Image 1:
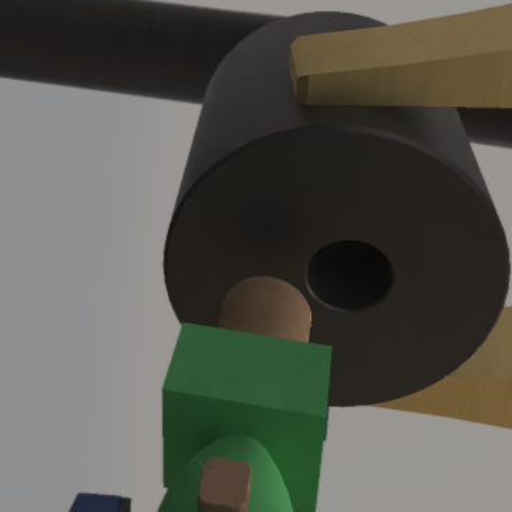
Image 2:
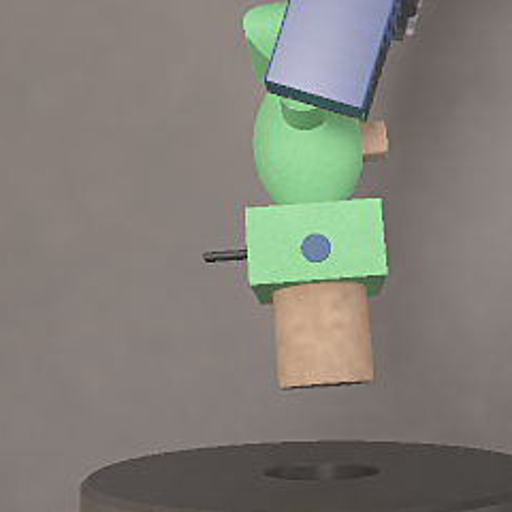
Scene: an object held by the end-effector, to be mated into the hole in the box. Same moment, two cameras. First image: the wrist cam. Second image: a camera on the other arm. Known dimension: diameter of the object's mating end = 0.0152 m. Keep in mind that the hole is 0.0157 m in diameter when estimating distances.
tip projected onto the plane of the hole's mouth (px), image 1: (270, 266)
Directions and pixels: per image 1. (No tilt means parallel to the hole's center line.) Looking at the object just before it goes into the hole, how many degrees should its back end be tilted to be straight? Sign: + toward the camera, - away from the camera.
+3°
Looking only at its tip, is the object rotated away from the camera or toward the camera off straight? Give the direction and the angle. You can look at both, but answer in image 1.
Toward the camera, 3°
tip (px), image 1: (267, 309)
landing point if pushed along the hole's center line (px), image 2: (327, 455)
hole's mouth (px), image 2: (321, 470)
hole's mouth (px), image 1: (349, 276)
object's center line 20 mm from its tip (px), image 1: (248, 412)
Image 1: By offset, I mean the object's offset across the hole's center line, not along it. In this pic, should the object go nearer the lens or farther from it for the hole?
Farther
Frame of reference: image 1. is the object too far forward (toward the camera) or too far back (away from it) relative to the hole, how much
too far forward, 2 mm
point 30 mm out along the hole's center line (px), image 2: (318, 254)
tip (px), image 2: (326, 385)
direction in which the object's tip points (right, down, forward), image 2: [0.08, 0.97, -0.21]
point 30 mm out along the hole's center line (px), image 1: (360, 416)
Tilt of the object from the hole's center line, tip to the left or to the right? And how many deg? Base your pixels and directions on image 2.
right, 3 deg
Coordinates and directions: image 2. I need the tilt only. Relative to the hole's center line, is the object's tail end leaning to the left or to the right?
left
